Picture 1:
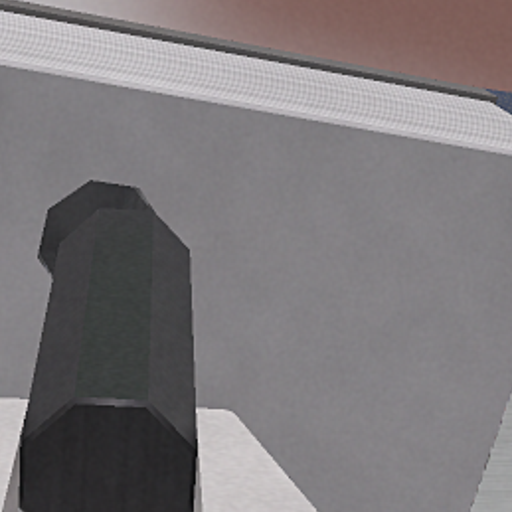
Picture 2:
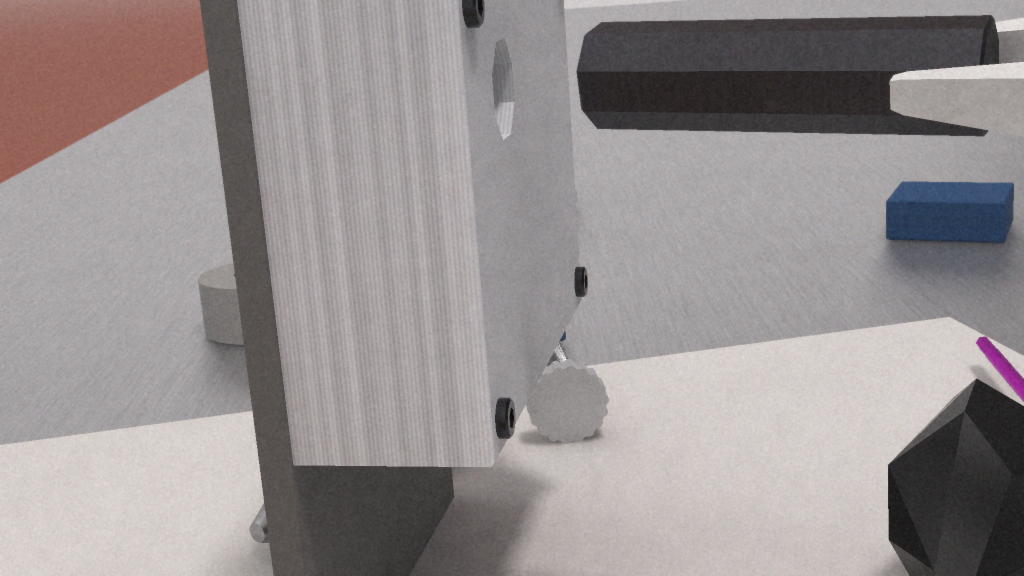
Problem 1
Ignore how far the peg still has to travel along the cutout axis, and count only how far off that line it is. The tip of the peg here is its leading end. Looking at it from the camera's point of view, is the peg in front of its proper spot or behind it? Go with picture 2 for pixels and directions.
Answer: front
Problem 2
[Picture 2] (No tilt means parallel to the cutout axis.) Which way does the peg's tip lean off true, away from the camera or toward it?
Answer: Away
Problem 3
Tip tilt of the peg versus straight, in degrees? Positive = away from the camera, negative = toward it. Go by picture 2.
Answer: +15°
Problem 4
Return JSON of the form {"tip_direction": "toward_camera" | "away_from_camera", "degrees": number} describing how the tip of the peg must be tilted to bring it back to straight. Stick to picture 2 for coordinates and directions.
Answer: {"tip_direction": "toward_camera", "degrees": 15}
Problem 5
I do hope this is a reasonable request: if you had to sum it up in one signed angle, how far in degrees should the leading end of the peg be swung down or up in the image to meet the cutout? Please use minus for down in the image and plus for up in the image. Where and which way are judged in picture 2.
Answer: -3°
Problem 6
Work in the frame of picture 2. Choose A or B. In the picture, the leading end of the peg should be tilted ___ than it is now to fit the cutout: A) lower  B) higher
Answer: A
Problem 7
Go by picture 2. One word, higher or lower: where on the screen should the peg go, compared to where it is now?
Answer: lower
